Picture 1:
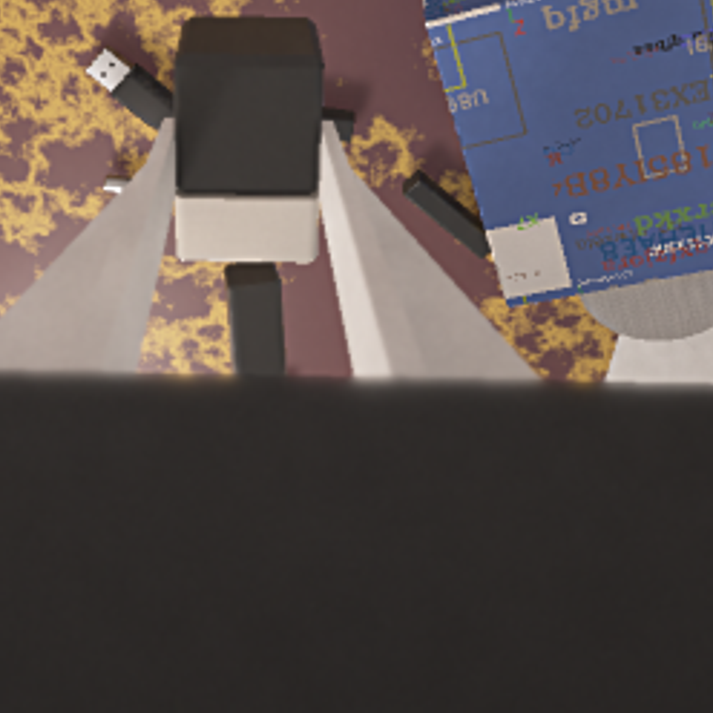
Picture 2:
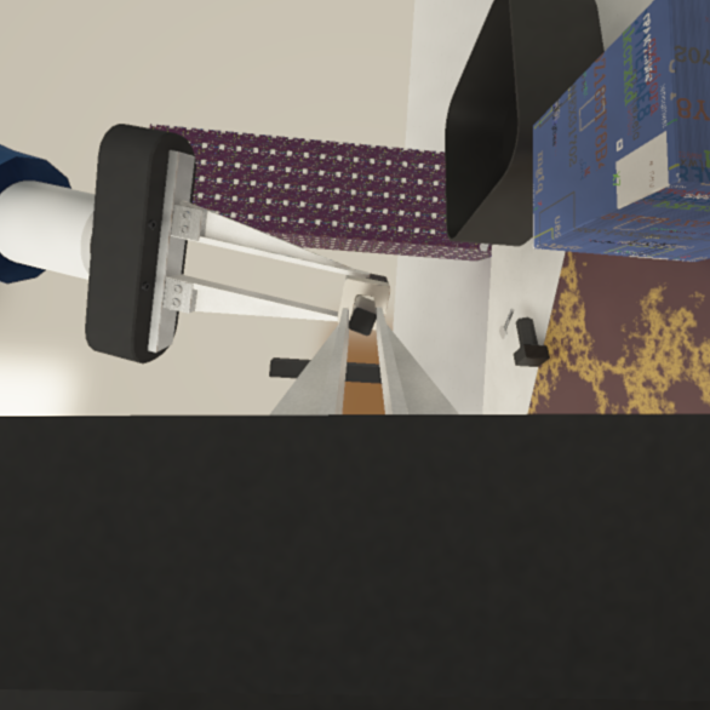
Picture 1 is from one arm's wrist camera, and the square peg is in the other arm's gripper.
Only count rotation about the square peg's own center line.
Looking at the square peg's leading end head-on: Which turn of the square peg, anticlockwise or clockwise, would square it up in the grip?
Clockwise
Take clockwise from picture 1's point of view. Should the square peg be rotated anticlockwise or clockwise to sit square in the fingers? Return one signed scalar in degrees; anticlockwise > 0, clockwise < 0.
-22
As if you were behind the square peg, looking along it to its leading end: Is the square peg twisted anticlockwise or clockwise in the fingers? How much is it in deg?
22° clockwise
